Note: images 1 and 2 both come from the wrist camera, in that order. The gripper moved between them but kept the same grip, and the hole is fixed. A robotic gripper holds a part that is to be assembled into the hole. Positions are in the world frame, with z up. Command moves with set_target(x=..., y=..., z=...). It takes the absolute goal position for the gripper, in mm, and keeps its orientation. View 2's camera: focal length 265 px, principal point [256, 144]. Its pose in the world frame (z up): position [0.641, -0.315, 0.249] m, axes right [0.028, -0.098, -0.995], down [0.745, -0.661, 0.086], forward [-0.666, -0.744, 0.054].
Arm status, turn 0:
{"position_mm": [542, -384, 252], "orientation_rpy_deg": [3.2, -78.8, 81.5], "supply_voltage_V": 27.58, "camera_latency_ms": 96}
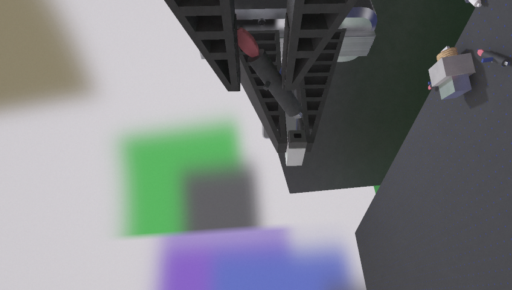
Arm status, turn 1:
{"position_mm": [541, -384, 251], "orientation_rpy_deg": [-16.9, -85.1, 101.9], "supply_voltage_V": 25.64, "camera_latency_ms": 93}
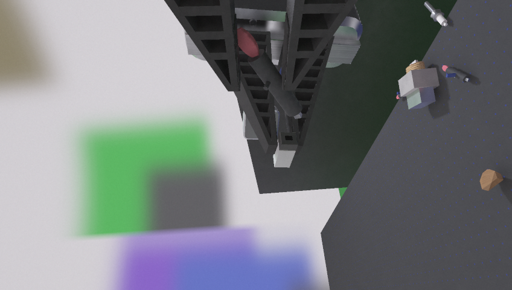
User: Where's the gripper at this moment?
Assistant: [541, -384, 251]
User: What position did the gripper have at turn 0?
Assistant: [542, -384, 252]
